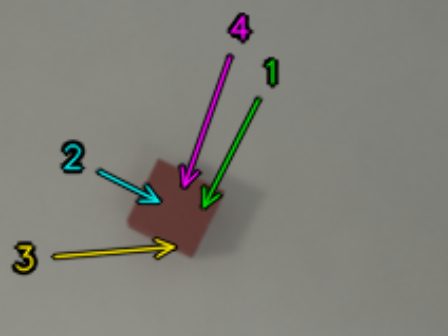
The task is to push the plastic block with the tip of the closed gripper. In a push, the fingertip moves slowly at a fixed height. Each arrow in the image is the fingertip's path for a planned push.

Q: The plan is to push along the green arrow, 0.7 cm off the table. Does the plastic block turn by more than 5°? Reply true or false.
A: true

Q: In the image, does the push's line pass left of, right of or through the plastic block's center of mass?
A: Right of it

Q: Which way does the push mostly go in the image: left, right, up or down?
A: down

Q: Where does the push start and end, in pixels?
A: From [258, 99] to [204, 206]
